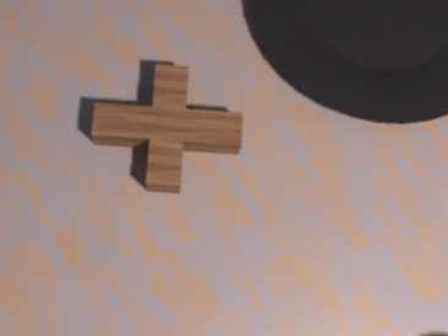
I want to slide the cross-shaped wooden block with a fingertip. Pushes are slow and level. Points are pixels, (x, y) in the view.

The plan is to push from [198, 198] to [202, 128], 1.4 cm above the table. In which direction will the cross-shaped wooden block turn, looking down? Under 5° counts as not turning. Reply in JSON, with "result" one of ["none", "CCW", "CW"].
{"result": "CCW"}

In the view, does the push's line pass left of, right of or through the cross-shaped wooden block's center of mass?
Right of it

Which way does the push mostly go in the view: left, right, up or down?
up
